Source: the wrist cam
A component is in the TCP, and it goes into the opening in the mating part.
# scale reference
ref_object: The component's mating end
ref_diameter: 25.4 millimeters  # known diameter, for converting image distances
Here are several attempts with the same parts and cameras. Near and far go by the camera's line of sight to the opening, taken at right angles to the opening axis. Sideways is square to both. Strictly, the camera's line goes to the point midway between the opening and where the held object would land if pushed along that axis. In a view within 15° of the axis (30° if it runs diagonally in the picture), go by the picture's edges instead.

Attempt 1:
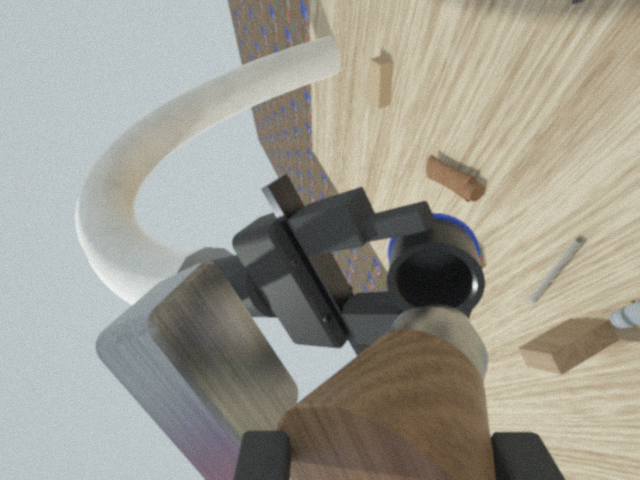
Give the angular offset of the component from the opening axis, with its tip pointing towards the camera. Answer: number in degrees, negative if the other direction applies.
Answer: -4.1
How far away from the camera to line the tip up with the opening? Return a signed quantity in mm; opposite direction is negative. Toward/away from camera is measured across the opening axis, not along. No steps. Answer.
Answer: +1
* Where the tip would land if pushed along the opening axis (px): (439, 282)

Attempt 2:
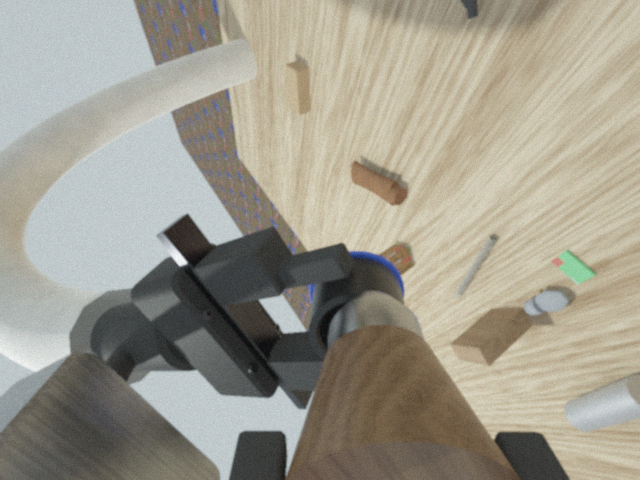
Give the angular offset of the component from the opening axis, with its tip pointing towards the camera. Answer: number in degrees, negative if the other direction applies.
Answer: +1.1
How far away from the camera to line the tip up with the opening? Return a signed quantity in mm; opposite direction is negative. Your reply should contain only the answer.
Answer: +10
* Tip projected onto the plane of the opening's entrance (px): (370, 309)

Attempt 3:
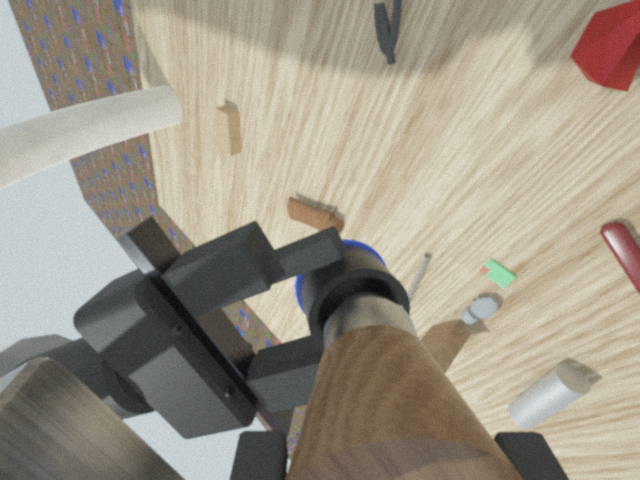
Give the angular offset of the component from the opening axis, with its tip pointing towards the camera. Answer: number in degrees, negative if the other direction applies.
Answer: +2.6
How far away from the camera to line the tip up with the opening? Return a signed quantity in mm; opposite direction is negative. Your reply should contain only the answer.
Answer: +2
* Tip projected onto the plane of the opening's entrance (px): (362, 310)

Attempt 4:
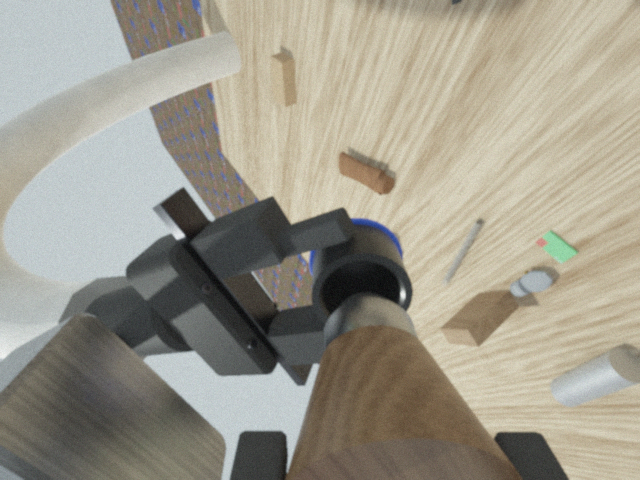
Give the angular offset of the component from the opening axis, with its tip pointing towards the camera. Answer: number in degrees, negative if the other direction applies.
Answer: 0.0
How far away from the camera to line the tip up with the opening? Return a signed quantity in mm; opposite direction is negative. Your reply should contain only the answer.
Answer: 0
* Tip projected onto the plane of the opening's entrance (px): (361, 297)

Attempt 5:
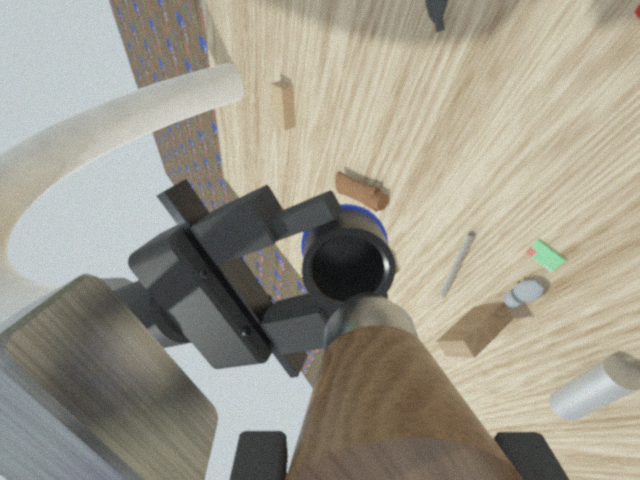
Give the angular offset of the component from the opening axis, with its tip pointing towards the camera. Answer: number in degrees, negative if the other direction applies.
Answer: +4.6
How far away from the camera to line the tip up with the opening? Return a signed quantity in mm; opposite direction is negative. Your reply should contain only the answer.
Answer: -5
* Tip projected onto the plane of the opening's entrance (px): (359, 283)

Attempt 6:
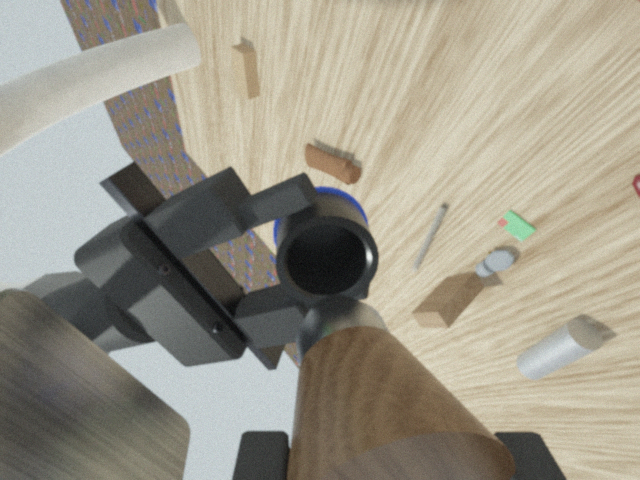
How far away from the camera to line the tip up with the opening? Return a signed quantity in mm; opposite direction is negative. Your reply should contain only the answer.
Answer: -12
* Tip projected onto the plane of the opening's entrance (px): (329, 294)

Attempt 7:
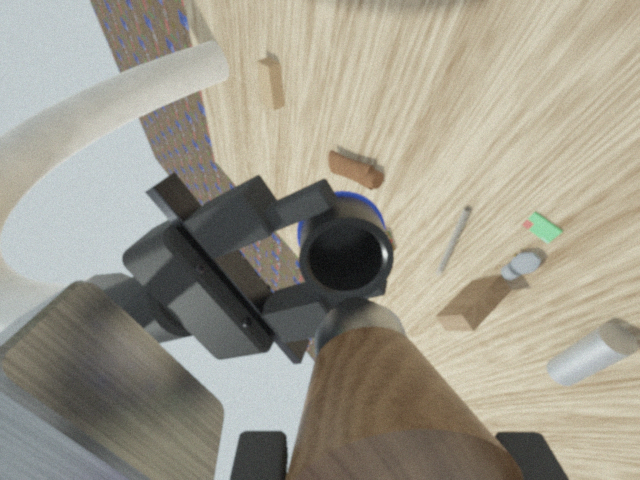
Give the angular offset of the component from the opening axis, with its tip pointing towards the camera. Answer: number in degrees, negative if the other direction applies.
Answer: -1.0
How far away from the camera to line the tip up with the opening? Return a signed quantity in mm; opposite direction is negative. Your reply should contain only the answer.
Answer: -9
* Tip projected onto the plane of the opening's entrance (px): (348, 284)

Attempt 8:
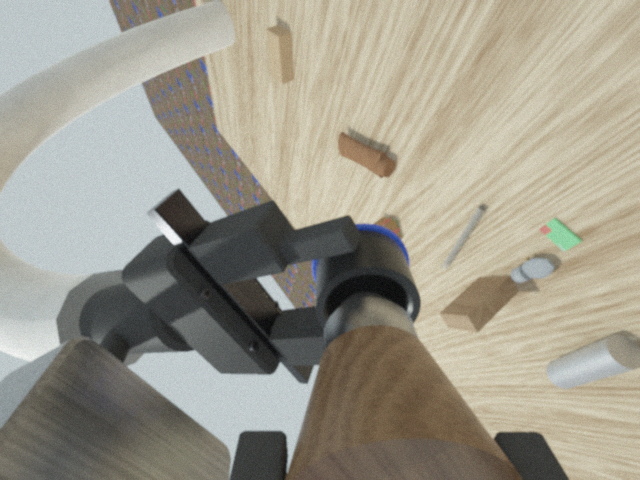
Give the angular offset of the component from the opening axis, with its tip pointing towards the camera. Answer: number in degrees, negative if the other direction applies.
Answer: -4.2
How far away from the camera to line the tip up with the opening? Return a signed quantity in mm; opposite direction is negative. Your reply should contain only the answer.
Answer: +2
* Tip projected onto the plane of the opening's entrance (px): (363, 306)
